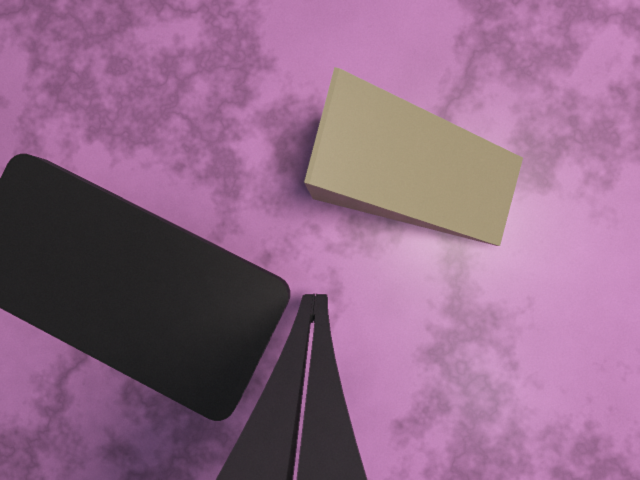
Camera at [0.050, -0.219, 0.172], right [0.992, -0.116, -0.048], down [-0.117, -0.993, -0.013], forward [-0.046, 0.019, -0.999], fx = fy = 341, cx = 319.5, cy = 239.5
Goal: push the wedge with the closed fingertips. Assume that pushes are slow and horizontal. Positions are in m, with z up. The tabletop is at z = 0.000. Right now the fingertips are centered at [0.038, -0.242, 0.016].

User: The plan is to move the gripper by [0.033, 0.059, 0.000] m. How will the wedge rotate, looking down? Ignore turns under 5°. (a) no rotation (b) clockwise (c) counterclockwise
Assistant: b

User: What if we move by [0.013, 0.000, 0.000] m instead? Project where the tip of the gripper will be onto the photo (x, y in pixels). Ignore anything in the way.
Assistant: [343, 294]
